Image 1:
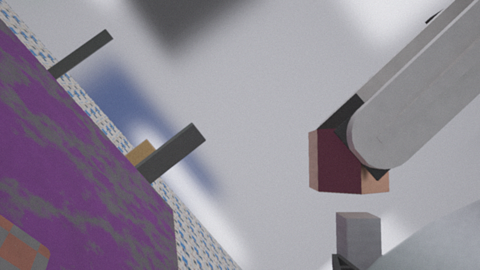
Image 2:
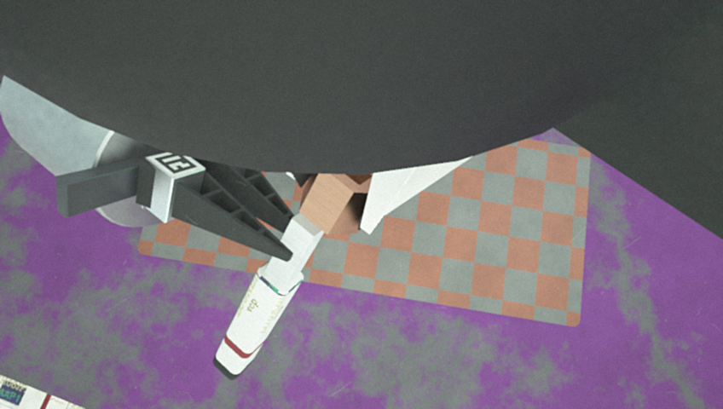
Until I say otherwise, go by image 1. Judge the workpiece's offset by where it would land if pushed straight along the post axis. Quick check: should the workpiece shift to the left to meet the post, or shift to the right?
It should shift to the right.

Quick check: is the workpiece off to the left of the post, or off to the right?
It's off to the left.

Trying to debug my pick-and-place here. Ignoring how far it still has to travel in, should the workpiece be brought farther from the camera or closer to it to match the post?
Closer
